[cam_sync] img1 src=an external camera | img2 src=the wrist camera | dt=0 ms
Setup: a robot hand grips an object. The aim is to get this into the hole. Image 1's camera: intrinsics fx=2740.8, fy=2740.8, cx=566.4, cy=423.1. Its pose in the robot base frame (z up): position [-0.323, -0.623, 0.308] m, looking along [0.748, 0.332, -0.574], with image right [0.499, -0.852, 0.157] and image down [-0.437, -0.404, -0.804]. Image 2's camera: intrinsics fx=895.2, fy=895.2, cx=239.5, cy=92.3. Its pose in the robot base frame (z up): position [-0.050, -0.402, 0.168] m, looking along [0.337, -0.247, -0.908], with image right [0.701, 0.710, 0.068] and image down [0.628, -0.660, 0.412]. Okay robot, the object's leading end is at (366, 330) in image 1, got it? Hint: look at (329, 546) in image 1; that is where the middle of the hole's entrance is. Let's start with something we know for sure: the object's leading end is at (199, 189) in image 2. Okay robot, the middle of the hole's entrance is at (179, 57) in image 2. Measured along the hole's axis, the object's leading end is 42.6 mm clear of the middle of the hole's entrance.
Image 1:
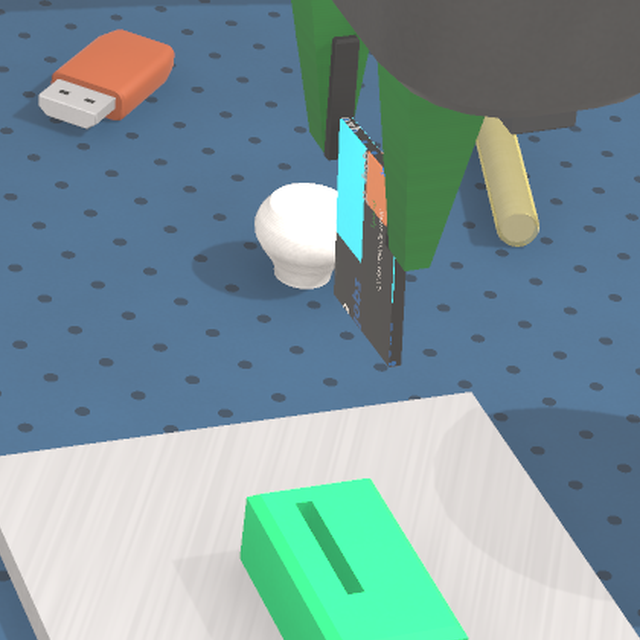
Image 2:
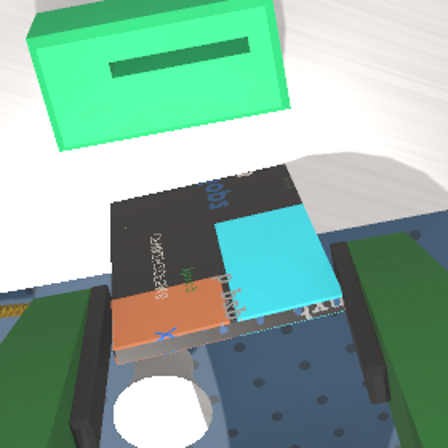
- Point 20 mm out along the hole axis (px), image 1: (342, 451)
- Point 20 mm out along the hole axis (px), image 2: (180, 105)
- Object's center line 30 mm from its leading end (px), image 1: (373, 162)

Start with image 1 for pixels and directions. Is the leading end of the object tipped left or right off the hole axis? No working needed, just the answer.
Right

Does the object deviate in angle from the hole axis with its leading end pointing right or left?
Right
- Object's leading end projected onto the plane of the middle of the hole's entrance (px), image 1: (337, 537)
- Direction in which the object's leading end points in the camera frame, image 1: [-0.08, 0.84, 0.53]
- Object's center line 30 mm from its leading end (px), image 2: (228, 319)

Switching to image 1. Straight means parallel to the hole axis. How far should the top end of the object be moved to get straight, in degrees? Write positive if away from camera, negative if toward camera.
-3°

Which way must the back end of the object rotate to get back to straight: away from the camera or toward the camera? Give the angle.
Toward the camera, 3°
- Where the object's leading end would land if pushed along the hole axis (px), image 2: (193, 66)

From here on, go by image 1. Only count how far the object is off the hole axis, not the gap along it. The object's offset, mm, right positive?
1.2 mm
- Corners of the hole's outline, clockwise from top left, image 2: (108, 62), (247, 36), (250, 52), (112, 78)

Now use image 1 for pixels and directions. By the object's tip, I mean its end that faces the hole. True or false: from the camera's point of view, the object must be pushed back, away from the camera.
False

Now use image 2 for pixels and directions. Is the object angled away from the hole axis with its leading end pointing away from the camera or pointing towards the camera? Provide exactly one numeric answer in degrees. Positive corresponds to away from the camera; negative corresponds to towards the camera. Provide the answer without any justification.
+4

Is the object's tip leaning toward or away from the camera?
It's leaning away from the camera.
